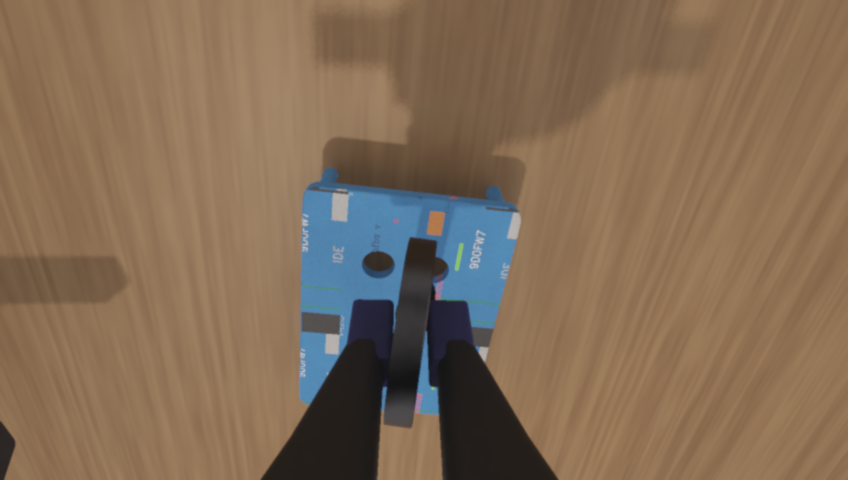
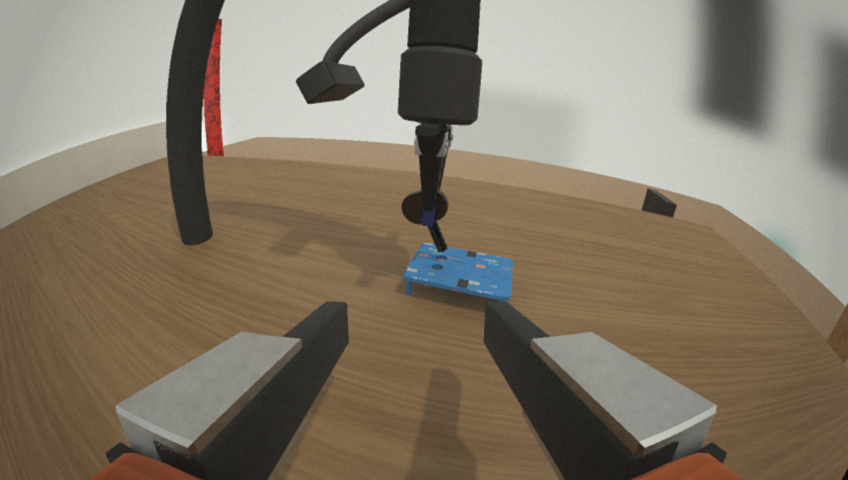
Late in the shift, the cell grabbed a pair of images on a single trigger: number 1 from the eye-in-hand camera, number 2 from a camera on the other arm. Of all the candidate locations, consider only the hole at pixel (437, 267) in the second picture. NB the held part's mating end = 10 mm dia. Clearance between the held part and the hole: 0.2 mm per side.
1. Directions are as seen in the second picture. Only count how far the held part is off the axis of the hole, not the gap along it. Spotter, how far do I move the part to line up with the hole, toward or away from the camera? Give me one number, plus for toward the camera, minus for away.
+12.8 mm

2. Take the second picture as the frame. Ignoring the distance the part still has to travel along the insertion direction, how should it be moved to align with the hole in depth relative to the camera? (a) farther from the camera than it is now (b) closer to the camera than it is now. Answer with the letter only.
b

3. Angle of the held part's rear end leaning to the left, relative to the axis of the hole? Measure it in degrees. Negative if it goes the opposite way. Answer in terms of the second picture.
+25

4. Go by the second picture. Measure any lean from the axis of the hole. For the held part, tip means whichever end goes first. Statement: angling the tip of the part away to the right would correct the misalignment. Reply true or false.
false

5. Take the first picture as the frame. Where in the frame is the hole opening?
[378, 265]

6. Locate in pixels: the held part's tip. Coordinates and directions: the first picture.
[419, 291]

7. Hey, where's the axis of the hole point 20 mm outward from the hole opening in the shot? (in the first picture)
[374, 303]

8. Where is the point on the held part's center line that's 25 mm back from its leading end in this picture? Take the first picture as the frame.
[415, 310]

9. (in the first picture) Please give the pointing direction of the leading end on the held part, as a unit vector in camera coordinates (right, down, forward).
[0.03, -0.10, 0.99]

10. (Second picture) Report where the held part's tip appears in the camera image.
[442, 249]

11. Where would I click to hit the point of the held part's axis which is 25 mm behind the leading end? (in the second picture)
[432, 226]

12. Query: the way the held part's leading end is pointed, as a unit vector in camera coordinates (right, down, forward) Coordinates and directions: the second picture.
[0.38, 0.85, 0.37]

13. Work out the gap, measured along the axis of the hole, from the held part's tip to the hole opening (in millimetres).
11.0 mm

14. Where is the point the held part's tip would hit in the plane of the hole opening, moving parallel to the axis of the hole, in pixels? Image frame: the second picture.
[441, 260]

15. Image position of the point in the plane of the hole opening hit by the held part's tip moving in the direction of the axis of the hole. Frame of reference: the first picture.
[419, 271]

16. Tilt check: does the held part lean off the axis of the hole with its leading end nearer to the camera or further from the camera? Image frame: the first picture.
Further

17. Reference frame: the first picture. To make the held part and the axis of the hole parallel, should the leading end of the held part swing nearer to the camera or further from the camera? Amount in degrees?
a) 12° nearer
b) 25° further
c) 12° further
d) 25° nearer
d
